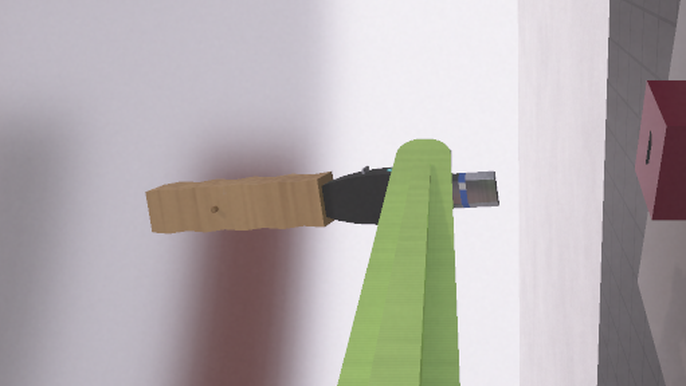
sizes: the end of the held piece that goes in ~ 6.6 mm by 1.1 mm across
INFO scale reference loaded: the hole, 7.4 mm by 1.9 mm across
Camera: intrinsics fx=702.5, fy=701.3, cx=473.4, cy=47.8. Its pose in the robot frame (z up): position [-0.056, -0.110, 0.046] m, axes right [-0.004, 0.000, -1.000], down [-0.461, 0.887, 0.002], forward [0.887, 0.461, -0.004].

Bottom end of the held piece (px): [496, 189]
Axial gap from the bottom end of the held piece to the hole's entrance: 26.9 mm
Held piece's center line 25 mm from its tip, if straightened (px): [358, 189]

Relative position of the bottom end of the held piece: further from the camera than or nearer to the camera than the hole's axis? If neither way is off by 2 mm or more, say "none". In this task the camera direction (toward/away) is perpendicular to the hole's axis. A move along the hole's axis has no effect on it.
Further
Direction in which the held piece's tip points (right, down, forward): [0.95, -0.11, -0.30]

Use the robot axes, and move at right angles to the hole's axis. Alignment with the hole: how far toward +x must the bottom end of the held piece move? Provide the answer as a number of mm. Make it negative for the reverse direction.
+0.9

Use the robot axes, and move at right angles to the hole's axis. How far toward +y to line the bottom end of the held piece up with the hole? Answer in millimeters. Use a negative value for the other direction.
-8.1
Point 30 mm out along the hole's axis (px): [479, 149]
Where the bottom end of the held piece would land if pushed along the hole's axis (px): [645, 188]
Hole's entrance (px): [649, 149]

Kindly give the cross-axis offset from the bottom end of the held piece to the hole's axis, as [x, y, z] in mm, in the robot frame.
[0.9, -8.1, 0.0]

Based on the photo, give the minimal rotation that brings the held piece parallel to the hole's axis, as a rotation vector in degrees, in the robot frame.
[14, -13, 0]

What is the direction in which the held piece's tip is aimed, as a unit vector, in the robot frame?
[-0.22, -0.24, -0.95]

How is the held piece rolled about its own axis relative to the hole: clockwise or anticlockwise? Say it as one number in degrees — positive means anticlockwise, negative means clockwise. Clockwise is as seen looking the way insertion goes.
+23.8

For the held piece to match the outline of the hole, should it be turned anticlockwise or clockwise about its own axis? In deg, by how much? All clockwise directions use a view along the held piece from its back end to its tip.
23.8 degrees clockwise

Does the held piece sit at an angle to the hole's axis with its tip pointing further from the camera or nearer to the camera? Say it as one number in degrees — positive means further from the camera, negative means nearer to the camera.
-18.7

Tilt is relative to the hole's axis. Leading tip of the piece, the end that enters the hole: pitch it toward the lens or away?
Away
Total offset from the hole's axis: 8.1 mm
